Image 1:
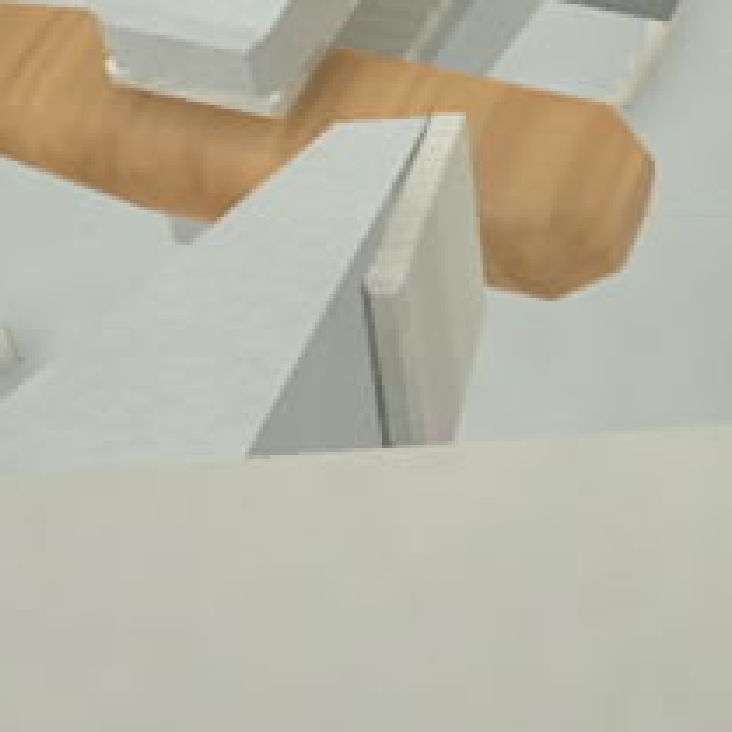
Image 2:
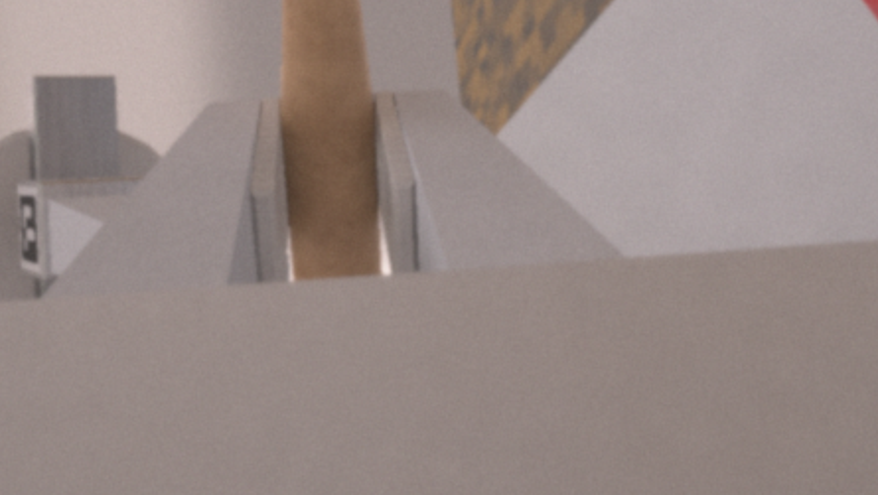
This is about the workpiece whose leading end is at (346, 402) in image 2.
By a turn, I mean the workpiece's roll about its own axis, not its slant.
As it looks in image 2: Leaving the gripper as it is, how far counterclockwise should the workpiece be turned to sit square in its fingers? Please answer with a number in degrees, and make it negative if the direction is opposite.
4

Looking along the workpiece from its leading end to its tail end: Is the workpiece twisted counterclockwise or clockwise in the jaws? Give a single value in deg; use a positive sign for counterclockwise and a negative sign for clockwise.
4

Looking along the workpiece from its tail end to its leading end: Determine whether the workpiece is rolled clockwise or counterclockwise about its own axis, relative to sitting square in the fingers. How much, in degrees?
Clockwise, 4 deg
